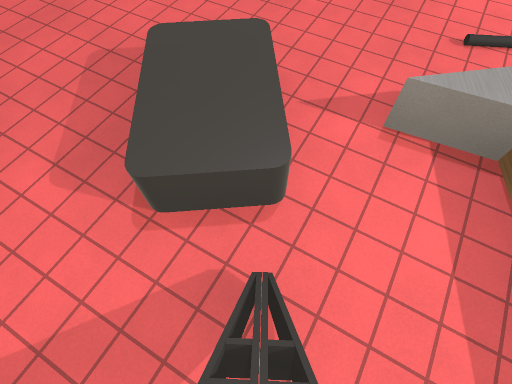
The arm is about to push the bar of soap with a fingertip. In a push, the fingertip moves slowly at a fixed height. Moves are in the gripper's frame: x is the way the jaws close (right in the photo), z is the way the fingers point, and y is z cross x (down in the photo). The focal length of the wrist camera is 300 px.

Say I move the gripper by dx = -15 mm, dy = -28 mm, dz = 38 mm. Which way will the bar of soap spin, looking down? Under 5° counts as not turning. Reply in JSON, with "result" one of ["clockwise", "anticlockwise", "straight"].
{"result": "straight"}

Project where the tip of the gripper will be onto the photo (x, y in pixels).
[228, 164]

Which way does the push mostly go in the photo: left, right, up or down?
up

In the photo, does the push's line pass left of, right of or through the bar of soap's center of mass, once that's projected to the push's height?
Through it
